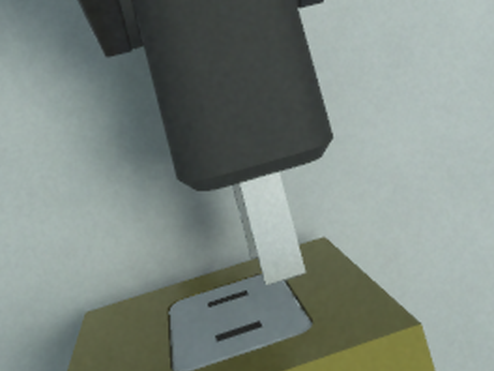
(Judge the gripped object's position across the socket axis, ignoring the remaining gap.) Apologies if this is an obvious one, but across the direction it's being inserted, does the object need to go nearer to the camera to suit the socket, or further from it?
nearer

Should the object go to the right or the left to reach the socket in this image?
The left
